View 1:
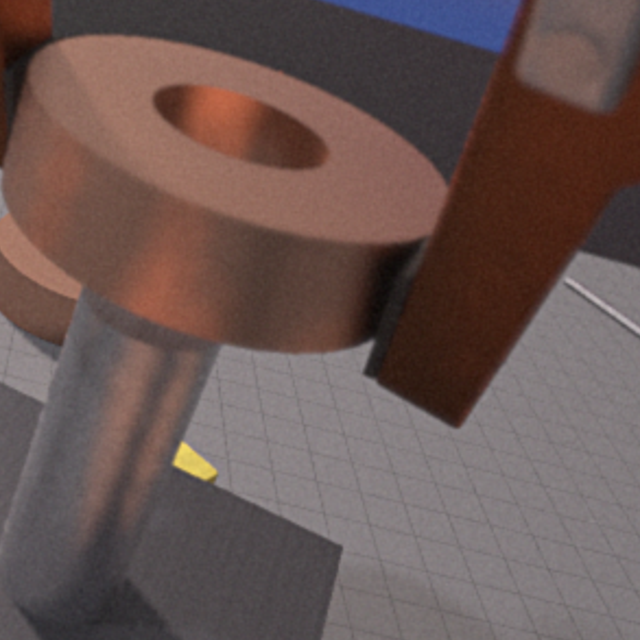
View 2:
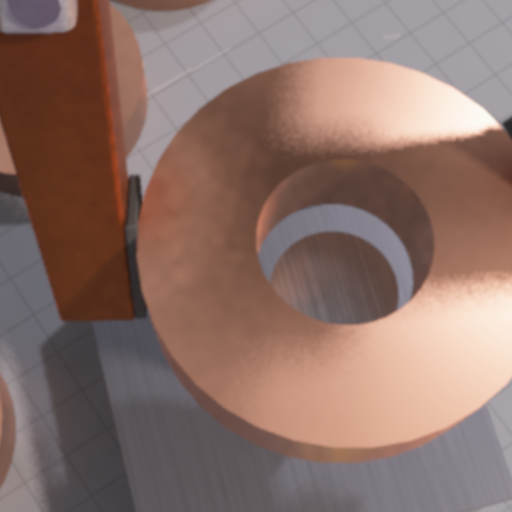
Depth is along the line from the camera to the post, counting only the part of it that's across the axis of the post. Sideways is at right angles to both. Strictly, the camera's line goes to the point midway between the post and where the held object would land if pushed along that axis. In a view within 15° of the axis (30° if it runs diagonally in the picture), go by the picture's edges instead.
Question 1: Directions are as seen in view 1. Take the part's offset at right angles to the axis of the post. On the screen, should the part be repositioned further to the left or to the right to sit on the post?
It should be repositioned further to the left.

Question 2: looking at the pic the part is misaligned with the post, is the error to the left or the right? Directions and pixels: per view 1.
to the right

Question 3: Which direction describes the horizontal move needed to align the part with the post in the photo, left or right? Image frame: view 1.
Left

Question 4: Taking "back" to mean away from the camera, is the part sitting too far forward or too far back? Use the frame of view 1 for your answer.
too far back

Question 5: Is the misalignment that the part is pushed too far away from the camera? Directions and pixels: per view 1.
Yes

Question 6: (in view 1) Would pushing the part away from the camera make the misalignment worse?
Yes

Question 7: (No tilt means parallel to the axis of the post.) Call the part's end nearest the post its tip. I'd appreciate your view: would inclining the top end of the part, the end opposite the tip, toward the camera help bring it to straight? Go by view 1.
No
